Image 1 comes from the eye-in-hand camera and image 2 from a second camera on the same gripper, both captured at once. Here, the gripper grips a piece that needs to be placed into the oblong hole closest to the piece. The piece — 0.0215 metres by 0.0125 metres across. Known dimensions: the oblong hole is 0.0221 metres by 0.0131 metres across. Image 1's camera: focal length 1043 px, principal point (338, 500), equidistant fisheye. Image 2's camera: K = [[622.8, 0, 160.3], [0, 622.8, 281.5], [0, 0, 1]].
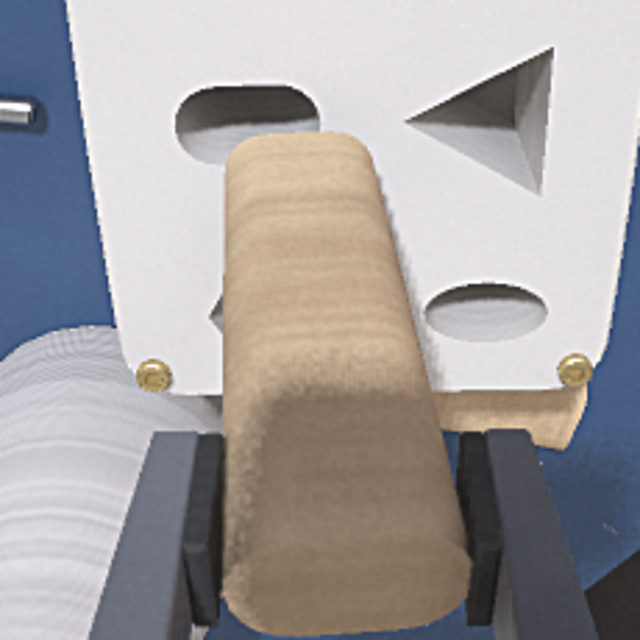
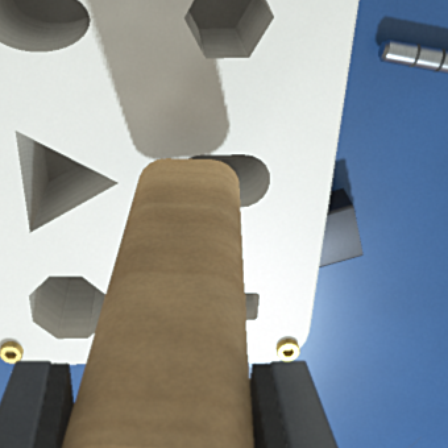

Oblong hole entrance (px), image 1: (247, 125)
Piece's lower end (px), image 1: (299, 171)
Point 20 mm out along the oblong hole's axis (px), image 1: (236, 183)
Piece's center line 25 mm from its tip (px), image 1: (310, 260)
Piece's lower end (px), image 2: (188, 187)
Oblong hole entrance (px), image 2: (221, 181)
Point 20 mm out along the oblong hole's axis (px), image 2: (229, 223)
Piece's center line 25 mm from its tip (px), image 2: (181, 244)
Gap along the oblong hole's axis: 10.0 mm
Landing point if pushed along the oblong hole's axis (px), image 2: (186, 168)
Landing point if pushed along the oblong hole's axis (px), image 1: (301, 143)
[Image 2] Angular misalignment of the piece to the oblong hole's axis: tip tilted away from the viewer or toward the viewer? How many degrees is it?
1.4 degrees away
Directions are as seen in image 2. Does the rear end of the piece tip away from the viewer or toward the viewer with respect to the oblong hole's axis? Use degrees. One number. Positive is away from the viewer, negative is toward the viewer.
-1.4
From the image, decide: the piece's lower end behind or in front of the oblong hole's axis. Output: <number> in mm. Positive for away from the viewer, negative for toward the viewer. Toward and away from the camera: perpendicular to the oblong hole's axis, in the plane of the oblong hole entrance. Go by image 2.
-4.6
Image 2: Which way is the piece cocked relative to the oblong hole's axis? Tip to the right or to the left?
Right
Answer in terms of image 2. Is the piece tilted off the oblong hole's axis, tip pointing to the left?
No
